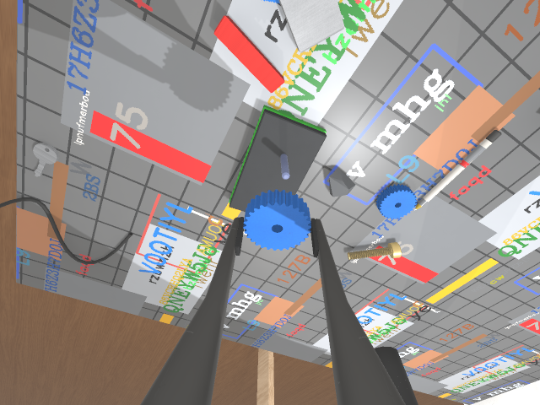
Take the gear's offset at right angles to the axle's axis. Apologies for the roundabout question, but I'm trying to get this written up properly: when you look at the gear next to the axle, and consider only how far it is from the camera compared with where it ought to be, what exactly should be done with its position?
Move it farther from the camera

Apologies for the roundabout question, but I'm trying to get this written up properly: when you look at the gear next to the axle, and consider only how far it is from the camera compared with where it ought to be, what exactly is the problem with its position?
It's too close to the camera

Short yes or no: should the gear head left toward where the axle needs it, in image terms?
No

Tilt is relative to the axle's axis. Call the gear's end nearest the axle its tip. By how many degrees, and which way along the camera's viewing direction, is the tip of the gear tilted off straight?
4° toward the camera

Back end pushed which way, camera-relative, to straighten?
Toward the camera.
